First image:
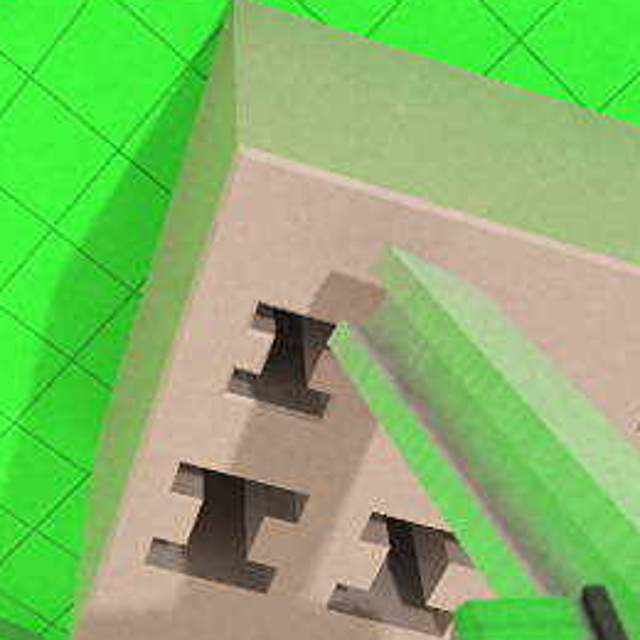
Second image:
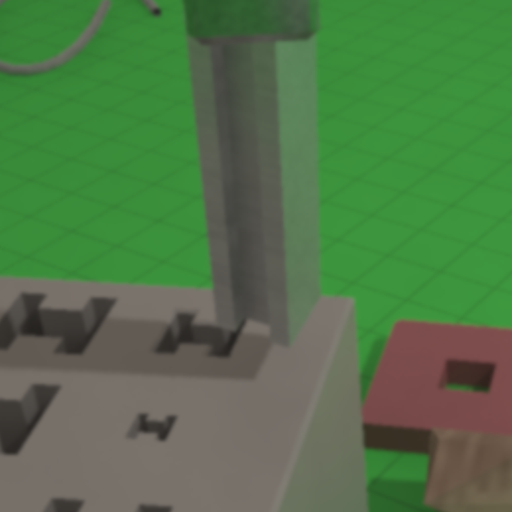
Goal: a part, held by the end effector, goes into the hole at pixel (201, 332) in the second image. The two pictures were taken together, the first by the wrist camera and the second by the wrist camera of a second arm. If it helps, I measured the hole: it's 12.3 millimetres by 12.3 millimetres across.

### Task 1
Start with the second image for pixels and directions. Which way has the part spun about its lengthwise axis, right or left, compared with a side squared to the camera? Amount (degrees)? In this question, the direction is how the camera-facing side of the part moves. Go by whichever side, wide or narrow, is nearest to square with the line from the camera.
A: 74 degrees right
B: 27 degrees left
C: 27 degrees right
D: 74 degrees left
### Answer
B
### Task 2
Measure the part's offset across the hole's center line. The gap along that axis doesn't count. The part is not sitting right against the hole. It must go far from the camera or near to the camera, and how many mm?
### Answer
Far from the camera, by 11.0 mm.
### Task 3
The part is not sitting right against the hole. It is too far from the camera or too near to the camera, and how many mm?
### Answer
Too near to the camera, by 11.0 mm.
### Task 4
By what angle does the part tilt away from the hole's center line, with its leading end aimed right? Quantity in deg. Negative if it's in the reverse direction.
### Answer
-1
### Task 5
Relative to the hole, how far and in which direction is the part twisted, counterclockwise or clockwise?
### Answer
It's twisted 11° clockwise.
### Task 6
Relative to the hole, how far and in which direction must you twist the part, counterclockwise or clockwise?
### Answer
Twist it 11° counterclockwise.
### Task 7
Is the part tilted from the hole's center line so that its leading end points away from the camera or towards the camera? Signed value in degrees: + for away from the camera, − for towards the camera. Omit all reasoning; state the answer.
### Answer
13
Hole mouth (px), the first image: [291, 364]
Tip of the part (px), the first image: [400, 312]
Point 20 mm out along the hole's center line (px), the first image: [300, 458]
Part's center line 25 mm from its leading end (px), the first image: [494, 429]
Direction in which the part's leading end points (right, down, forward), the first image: [-0.20, -0.58, 0.79]
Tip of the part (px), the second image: [269, 312]
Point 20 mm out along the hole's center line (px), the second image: [185, 225]
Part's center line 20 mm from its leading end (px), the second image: [263, 214]
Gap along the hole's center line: 9.1 mm
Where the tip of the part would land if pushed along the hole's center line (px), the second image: [274, 360]
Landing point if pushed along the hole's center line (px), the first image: [391, 274]
